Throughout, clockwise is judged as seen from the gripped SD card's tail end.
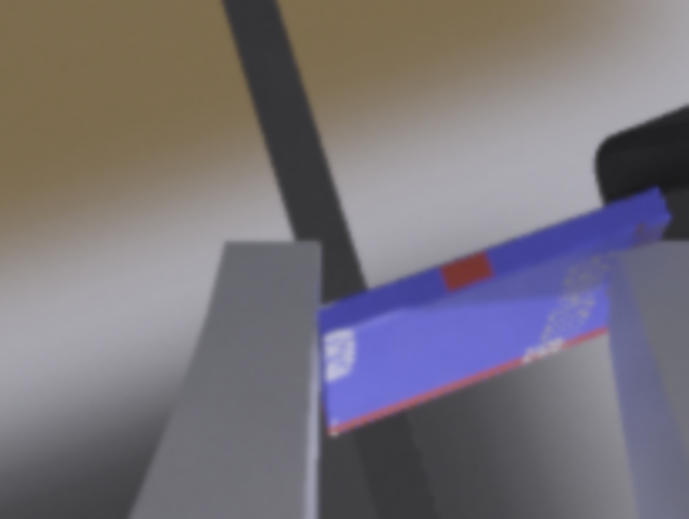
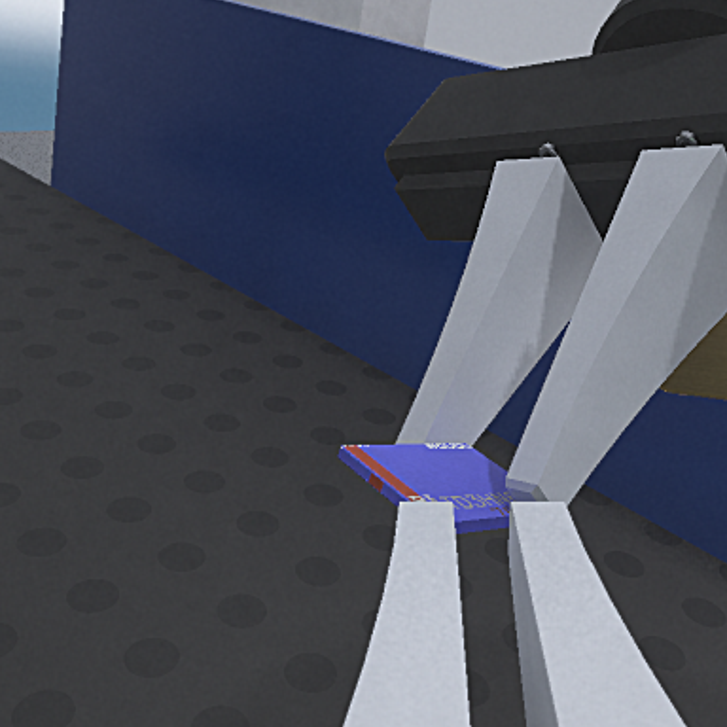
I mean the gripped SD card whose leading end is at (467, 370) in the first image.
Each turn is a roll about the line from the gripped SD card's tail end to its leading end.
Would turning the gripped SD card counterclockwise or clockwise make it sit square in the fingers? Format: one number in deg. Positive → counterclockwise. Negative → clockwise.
-19
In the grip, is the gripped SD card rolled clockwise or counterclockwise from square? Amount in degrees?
counterclockwise, 19°
